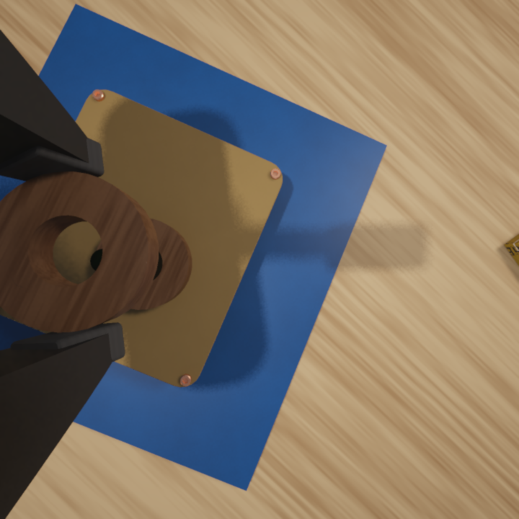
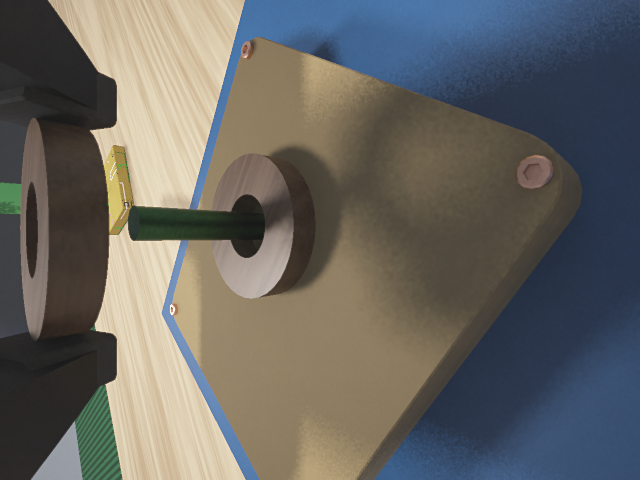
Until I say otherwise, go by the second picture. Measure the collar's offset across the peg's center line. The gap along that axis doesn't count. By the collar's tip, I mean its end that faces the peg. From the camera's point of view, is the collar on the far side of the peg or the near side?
The far side

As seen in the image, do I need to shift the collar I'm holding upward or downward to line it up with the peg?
upward
